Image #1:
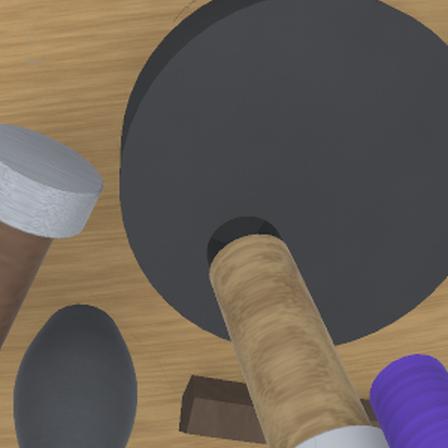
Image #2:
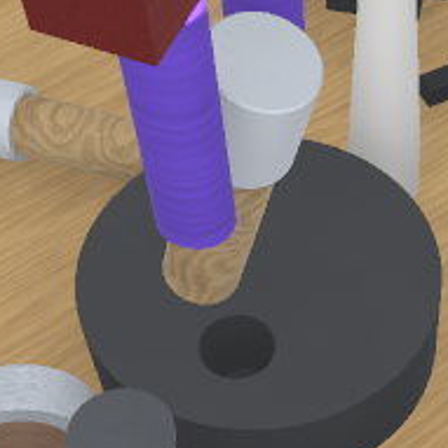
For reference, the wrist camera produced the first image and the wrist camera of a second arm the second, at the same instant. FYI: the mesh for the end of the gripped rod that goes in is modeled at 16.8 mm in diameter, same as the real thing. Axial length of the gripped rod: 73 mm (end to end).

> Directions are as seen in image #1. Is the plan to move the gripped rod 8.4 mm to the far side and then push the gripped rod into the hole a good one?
Not yet. Tilt the gripped rod's tail end 4 deg left and 16 deg to the near side, pivoting on its tip. Then make that move, and guide it straight in.
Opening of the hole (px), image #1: [245, 251]
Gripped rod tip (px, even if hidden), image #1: [247, 260]
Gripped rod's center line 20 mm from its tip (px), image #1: [276, 331]
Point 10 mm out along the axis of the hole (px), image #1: [251, 271]
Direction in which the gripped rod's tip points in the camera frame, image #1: [-0.17, -0.54, 0.82]
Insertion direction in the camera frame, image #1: [-0.02, -0.33, 0.94]
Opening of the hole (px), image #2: [237, 346]
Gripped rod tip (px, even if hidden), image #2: [200, 274]
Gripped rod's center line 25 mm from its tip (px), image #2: [218, 214]
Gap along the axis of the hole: 20.1 mm
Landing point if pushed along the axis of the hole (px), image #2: [209, 327]
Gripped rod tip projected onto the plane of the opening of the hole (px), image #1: [235, 219]
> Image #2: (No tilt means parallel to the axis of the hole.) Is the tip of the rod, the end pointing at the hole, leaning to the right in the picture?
No
